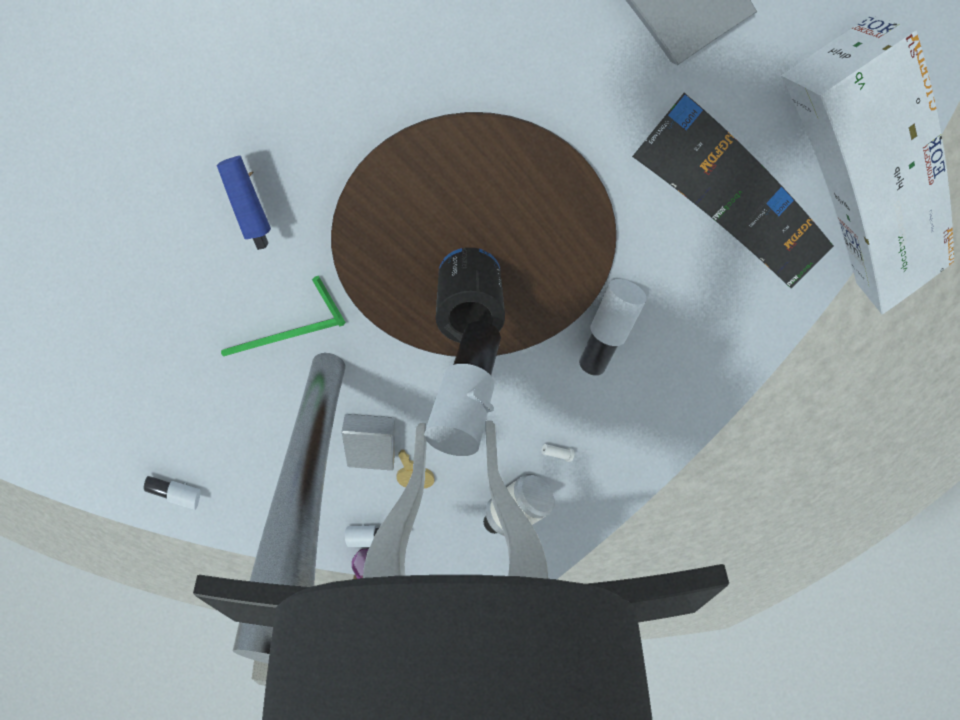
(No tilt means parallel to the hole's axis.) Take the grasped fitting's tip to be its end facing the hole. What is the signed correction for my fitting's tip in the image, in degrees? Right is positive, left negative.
-13.9°
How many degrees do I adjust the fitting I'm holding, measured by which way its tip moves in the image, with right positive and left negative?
-13.9°
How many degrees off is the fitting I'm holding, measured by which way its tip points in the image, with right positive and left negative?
13.9°
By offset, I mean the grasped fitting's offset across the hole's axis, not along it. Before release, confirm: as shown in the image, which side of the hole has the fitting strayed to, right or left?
Right
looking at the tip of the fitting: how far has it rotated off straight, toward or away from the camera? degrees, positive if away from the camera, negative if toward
-5.0°
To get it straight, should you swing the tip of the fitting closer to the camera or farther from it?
farther
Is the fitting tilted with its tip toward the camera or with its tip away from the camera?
It's tilted 5.0° with its tip toward the camera.
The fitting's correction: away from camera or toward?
Toward the camera.
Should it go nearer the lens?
Yes
